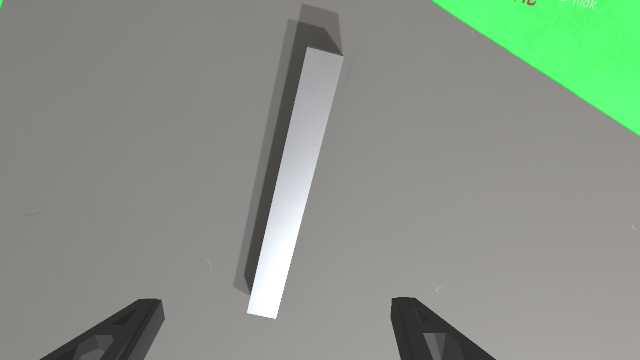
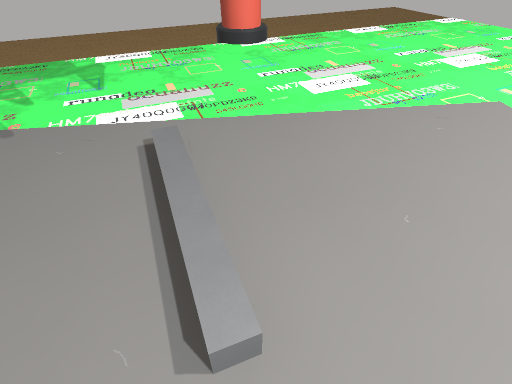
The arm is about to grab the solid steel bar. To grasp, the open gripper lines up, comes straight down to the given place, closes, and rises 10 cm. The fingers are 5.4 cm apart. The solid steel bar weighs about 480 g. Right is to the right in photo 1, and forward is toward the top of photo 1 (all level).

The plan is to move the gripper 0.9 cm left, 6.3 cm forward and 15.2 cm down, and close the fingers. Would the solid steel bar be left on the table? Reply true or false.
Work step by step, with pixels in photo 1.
Open fingertips: (233, 23) and (333, 23)
Their height above the table: 0.7 cm
Way in: clear.
Between the pads: nothing. They close 0.9 cm to the side of it.
Answer: true
